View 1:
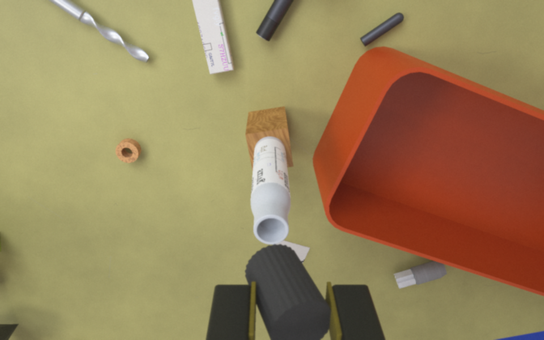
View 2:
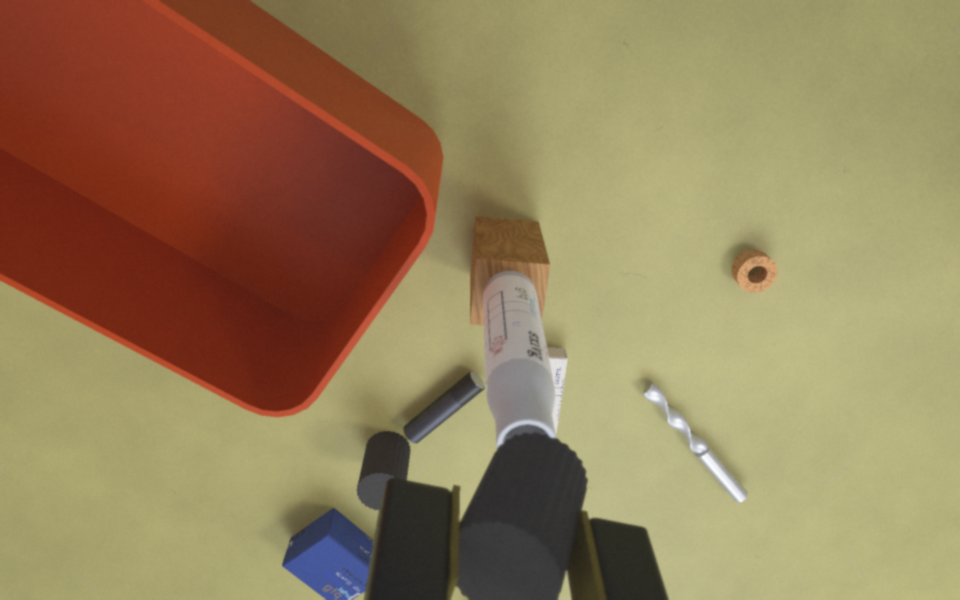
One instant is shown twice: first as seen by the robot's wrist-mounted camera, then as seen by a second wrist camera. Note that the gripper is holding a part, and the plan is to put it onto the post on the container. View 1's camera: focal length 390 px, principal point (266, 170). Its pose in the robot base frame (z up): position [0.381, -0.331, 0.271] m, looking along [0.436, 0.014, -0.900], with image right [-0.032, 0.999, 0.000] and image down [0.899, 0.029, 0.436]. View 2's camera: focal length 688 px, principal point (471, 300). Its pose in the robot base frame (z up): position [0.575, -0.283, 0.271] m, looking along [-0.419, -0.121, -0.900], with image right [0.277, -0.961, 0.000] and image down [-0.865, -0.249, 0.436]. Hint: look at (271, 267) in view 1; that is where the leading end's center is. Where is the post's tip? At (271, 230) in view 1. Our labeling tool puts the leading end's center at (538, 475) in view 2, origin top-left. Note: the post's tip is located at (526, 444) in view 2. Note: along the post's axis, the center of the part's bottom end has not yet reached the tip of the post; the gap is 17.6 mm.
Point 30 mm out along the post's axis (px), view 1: (272, 278)
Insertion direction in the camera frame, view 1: [0.00, -0.44, 0.90]
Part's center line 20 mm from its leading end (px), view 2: (517, 533)
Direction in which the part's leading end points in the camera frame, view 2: [0.30, -0.34, 0.89]
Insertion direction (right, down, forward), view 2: [0.00, -0.44, 0.90]
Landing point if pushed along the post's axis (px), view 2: (532, 427)
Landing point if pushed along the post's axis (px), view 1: (271, 240)
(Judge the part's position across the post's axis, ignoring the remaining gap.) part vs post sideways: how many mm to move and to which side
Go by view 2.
1.9 mm, left
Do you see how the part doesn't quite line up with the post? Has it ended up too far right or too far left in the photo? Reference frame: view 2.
It's ended up too far right.
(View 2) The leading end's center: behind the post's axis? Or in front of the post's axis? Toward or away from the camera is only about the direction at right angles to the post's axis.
In front
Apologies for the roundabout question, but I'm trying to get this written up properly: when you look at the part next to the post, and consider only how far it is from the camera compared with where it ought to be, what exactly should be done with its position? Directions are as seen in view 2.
Move it farther from the camera
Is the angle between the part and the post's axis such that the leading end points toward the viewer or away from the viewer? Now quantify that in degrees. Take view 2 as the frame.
7° away
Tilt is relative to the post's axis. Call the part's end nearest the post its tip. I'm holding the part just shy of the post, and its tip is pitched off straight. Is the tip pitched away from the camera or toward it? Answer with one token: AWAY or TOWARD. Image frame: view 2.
AWAY
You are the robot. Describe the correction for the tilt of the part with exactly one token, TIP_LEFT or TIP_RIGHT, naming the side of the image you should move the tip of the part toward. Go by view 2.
TIP_LEFT
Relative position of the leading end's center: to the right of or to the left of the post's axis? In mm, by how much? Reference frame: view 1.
0.0 mm
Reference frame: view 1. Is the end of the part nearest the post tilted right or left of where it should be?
left
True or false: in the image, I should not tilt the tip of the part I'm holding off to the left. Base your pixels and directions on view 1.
True
